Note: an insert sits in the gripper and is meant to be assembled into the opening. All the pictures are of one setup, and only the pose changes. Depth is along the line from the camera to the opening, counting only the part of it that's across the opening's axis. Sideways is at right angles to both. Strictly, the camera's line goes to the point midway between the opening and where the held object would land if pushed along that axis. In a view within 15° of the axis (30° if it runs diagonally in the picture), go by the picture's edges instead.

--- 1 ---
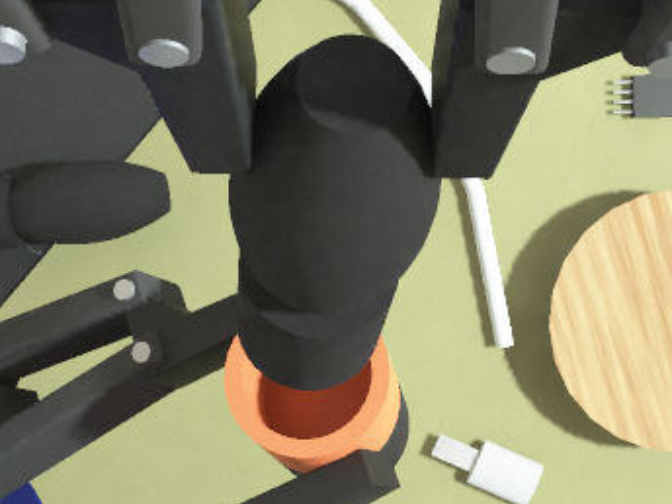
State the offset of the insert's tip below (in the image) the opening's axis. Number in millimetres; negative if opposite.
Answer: -3.8
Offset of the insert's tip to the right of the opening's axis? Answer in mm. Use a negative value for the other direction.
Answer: +3.8
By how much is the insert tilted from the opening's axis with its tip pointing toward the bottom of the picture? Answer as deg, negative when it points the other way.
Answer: +5.9
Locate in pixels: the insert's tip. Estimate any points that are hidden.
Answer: (308, 324)
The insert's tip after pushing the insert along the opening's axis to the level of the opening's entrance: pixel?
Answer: (326, 354)
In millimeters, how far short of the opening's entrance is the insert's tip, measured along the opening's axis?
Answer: Can't tell exactly from nearly end-on: roughly 20 to 45 mm. A look from the side would help.

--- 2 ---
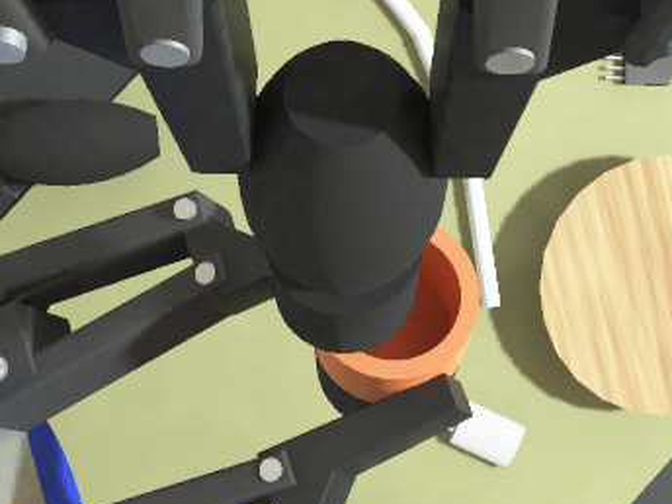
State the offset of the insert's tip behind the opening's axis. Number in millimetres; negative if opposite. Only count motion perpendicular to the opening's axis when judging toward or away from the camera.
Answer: -2.6
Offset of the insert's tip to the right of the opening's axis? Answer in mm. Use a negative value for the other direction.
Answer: -9.1
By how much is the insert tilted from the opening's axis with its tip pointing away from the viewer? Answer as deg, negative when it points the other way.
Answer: 0.0
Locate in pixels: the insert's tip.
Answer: (345, 286)
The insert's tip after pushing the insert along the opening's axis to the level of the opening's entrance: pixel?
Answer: (345, 305)
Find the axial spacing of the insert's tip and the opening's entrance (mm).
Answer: 12.7

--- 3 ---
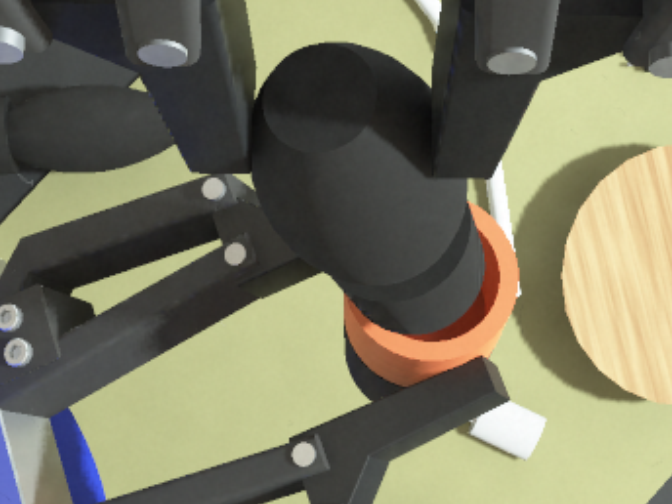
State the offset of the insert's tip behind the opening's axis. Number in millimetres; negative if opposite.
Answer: -1.4
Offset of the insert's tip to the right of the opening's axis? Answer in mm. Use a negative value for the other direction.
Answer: -3.1
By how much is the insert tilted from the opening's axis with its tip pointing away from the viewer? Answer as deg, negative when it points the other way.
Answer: +4.9
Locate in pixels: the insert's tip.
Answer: (415, 267)
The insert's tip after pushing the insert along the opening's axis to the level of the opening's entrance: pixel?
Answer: (413, 279)
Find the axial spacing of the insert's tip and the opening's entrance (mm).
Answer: 7.2

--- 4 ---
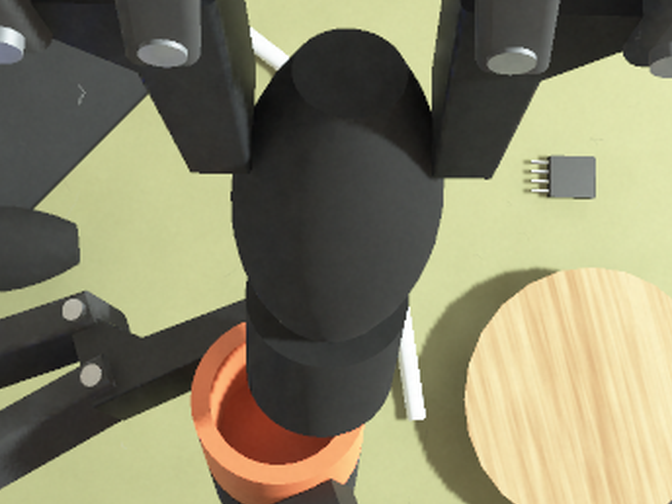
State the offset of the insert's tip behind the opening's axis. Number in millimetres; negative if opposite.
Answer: -0.6
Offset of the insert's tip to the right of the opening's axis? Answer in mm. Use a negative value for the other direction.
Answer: +7.4
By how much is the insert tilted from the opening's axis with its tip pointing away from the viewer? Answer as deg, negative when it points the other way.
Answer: -7.6
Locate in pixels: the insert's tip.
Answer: (319, 372)
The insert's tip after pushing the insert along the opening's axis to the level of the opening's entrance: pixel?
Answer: (319, 398)
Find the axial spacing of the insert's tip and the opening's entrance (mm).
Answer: 15.7

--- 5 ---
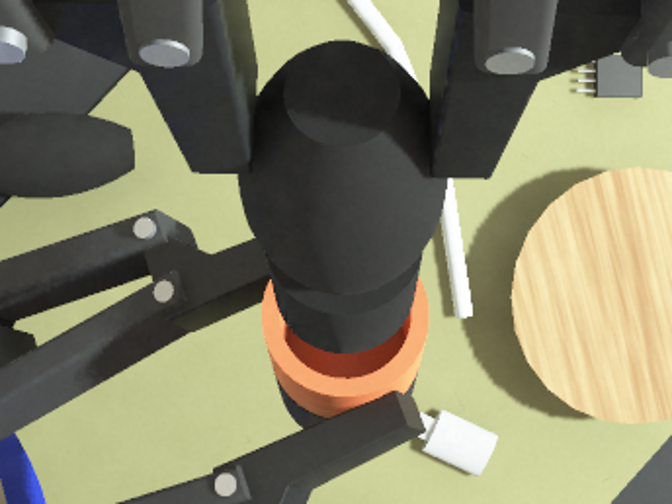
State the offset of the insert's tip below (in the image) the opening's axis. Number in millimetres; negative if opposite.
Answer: 0.0
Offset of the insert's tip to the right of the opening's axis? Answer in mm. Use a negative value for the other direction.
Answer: 0.0
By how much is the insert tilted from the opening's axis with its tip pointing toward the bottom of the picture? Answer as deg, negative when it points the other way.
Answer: 0.0
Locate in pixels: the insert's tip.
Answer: (345, 286)
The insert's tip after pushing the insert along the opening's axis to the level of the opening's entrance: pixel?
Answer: (345, 313)
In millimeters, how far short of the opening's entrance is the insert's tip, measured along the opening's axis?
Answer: Can't tell exactly from nearly end-on: roughly 15 to 40 mm. A look from the side would help.

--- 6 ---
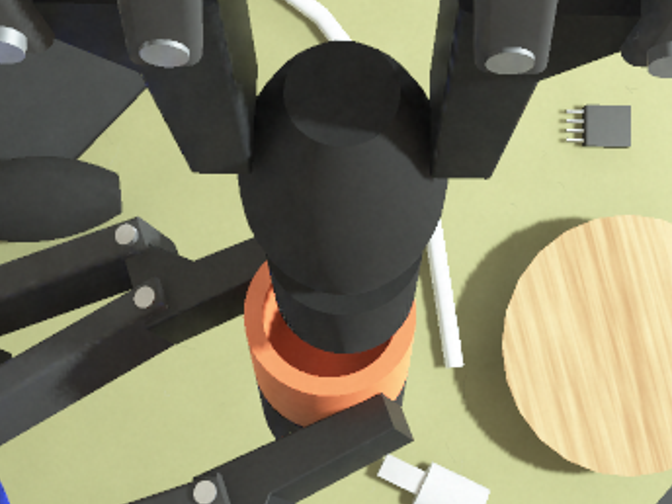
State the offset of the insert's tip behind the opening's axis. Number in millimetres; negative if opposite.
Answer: +0.2
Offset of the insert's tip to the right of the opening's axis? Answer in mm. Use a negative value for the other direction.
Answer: +2.8
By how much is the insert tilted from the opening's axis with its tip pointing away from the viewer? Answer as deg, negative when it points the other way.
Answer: +5.1
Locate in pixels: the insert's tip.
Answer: (345, 286)
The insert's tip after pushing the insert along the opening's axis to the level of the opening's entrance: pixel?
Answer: (344, 311)
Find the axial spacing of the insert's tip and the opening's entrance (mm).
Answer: 12.8

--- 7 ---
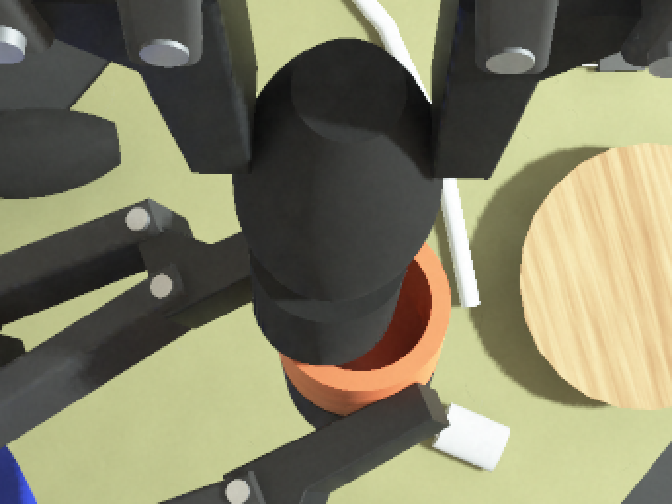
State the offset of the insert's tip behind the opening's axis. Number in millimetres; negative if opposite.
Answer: +0.3
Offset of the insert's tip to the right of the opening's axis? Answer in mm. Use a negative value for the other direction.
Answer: -6.6
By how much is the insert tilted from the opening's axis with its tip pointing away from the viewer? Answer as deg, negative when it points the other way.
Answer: -1.9
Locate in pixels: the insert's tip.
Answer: (323, 299)
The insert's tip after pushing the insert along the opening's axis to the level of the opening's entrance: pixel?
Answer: (323, 301)
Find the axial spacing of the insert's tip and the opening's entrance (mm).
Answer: 1.0

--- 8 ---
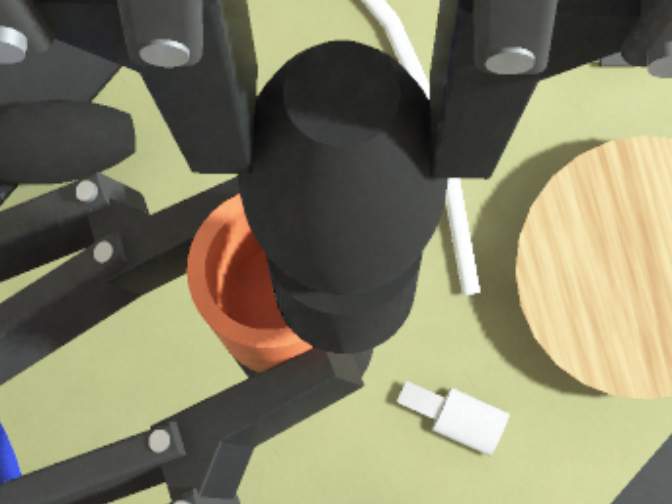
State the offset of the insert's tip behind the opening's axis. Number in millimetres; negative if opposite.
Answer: -13.8
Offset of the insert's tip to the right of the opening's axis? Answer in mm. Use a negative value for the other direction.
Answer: +11.3
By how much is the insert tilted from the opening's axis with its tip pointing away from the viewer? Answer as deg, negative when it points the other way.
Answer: +2.4
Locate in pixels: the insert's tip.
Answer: (345, 286)
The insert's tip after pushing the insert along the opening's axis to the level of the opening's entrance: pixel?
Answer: (351, 307)
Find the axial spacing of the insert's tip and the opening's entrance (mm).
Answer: 13.5
